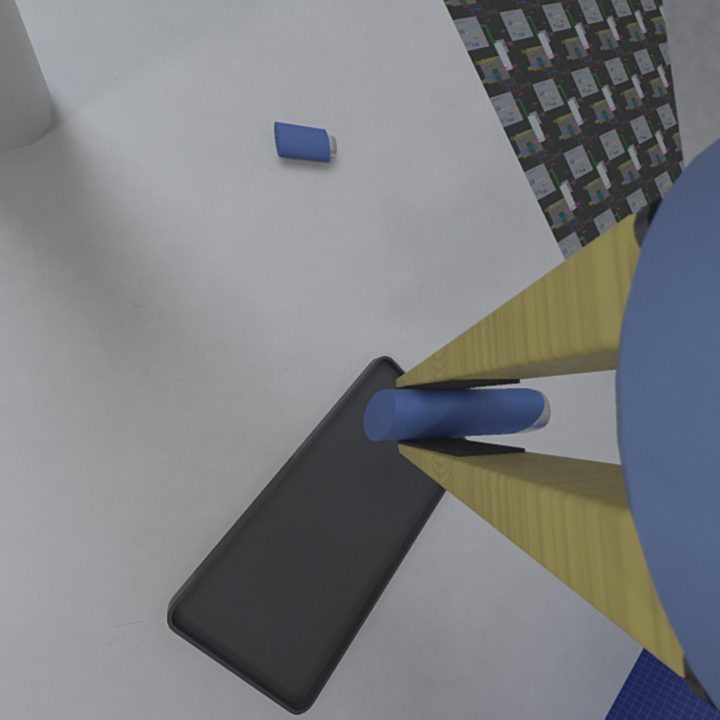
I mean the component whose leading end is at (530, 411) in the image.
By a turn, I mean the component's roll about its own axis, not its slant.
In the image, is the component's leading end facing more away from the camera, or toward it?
away

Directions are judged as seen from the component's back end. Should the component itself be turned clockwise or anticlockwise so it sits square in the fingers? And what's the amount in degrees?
clockwise, 13°
